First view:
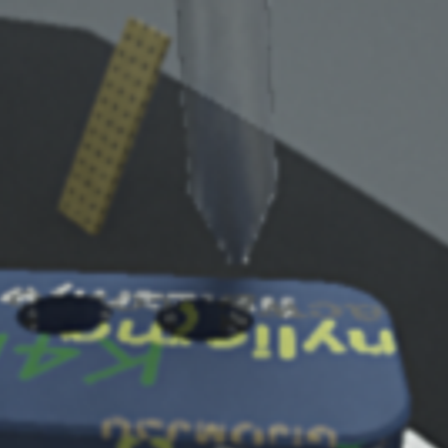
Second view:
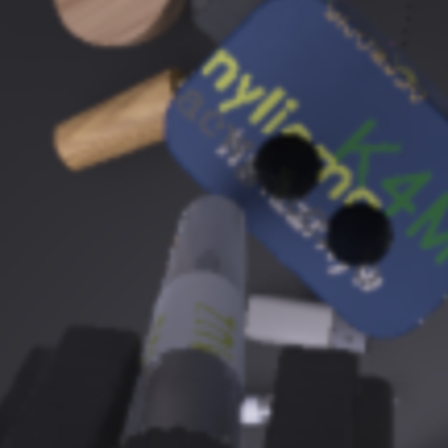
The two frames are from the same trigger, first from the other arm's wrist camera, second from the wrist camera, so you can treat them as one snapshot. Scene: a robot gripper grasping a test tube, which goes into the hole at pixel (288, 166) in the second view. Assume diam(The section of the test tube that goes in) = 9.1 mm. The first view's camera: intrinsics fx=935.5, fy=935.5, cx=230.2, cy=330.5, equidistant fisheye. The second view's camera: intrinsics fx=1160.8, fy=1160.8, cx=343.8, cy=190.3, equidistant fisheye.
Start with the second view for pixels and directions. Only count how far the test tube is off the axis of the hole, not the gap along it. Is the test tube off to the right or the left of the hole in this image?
The left

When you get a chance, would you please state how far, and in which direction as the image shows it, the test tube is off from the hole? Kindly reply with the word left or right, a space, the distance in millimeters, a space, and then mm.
left 10 mm

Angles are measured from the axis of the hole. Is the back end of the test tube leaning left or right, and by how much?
Right, 5.6°

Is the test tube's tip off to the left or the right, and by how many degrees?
The left, 5.6°

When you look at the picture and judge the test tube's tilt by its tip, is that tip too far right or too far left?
The tip is too far left.

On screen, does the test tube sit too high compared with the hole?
No

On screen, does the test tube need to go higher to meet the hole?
Yes
